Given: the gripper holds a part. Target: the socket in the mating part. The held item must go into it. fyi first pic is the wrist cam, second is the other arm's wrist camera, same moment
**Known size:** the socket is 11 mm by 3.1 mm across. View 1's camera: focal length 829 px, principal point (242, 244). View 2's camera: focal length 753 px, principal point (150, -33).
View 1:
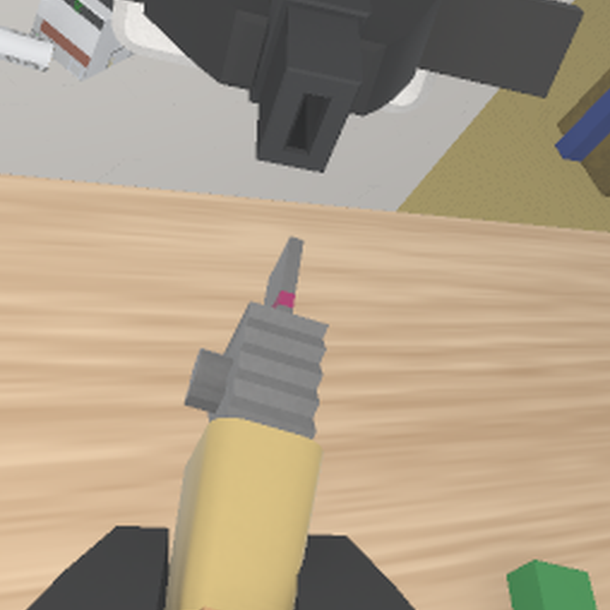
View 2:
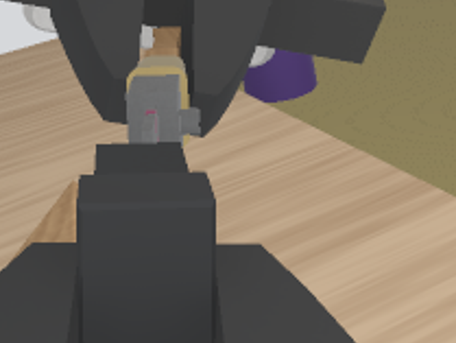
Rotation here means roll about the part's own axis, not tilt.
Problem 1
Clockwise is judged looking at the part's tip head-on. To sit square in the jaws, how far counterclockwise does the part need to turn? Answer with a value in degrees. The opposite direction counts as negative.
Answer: -14

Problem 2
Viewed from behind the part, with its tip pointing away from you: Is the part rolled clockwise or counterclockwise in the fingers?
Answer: clockwise

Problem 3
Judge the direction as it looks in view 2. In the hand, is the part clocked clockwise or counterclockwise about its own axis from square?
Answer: counterclockwise
